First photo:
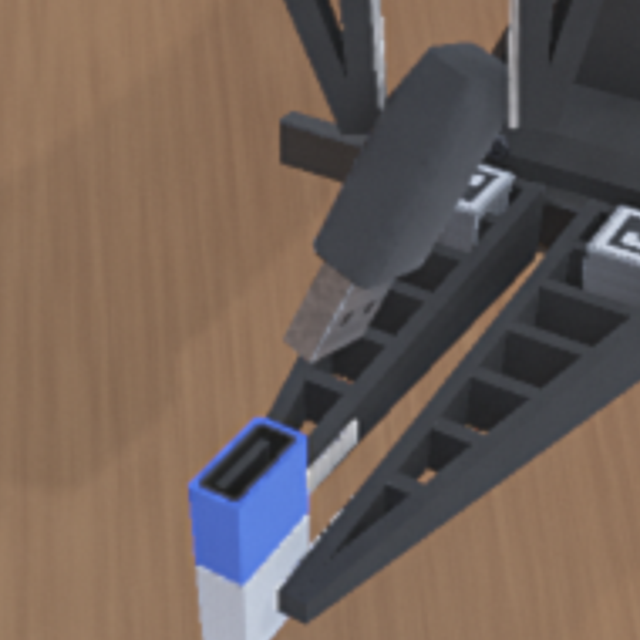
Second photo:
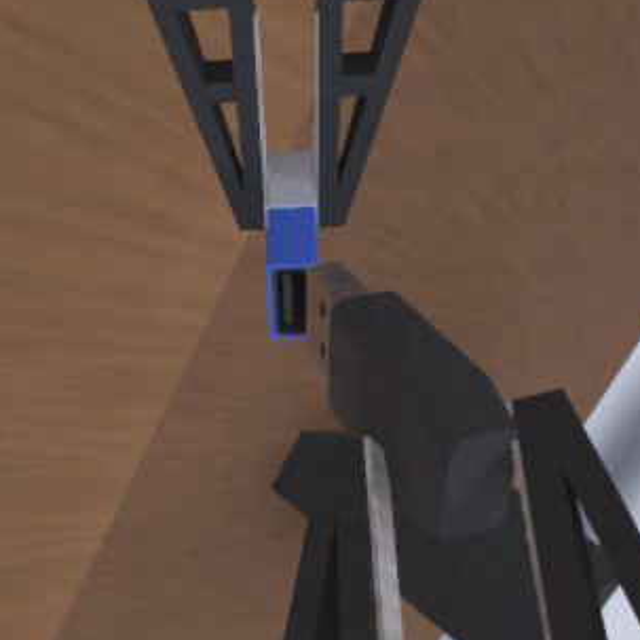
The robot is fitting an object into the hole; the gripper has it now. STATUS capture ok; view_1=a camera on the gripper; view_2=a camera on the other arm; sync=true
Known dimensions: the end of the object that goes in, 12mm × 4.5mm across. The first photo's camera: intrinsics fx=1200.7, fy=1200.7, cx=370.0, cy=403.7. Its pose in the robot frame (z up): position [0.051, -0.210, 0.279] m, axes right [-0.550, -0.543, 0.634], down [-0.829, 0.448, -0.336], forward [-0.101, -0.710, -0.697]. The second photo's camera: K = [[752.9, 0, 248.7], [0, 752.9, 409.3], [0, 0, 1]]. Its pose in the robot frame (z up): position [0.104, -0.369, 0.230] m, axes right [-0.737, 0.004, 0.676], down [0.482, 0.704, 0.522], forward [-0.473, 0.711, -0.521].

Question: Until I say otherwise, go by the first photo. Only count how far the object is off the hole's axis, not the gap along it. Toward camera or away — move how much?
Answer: 7.0 mm toward the camera.
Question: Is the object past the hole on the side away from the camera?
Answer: Yes
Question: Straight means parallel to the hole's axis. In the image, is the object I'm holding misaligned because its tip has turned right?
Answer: No
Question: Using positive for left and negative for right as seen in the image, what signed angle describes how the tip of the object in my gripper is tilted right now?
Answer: 25°
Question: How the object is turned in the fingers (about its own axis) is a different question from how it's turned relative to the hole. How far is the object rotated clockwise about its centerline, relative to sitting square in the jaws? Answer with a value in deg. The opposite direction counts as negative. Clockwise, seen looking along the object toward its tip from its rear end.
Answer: 30
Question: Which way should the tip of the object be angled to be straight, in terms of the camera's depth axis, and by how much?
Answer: Away from the camera, 2°
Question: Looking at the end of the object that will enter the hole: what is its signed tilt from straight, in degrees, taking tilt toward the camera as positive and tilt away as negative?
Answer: 2°
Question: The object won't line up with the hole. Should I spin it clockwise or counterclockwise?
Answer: Spin it 4° counterclockwise.
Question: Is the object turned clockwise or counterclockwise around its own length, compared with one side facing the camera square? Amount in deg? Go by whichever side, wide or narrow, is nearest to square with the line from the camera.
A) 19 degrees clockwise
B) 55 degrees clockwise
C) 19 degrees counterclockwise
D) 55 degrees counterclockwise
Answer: A
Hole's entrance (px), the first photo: (248, 460)
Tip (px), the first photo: (322, 339)
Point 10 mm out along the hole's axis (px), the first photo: (245, 396)
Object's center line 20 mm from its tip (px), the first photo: (398, 199)
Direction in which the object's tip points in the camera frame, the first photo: [-0.44, 0.73, 0.52]
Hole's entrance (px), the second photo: (294, 303)
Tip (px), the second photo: (322, 307)
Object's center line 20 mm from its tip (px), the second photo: (392, 387)
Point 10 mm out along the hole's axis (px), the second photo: (295, 352)
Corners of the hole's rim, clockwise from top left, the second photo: (276, 271), (309, 270), (310, 331), (279, 332)
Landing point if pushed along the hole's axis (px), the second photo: (318, 243)
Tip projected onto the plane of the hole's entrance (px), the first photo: (322, 420)
